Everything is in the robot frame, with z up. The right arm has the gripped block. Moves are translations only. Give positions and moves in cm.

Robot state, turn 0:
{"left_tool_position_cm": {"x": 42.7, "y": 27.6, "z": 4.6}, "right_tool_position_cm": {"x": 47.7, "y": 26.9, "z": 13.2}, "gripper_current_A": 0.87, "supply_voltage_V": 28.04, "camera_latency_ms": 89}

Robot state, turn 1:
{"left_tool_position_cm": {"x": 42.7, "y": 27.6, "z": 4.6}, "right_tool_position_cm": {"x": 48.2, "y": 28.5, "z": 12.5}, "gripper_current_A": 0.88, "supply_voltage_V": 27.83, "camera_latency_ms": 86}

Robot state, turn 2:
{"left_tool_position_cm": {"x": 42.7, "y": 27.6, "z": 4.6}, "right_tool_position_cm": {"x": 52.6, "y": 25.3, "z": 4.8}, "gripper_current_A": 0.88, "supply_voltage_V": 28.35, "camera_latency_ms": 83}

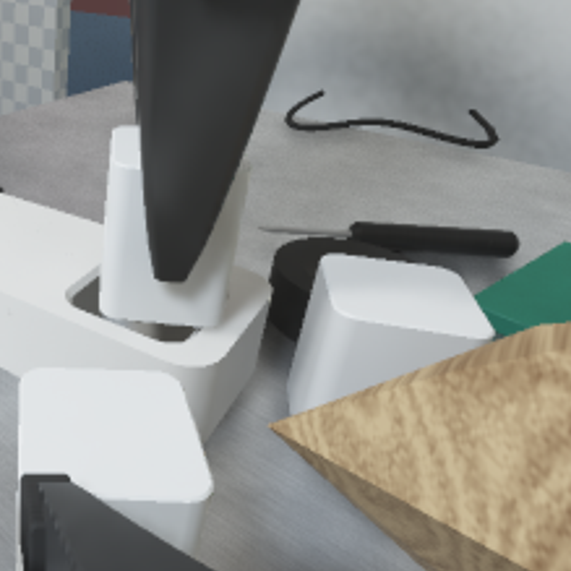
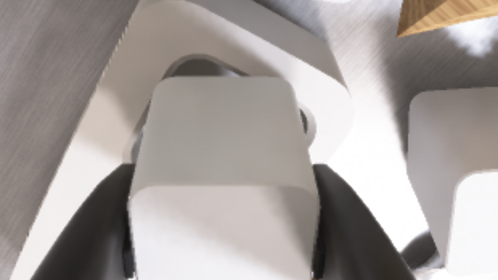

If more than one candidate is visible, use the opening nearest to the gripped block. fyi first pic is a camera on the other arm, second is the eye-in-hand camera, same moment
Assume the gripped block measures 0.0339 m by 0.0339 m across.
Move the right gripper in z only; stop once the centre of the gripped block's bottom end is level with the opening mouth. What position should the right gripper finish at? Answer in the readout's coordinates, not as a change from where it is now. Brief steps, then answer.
Now at {"x": 52.6, "y": 25.3, "z": 4.8}
Move by {"x": 0.0, "y": 0.0, "z": -0.2}
x: 52.6 + 0.0 = 52.6
y: 25.3 + 0.0 = 25.3
z: 4.8 - 0.2 = 4.6
=> {"x": 52.6, "y": 25.3, "z": 4.6}
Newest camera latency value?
83 ms
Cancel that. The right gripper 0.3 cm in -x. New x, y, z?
{"x": 52.3, "y": 25.3, "z": 4.8}
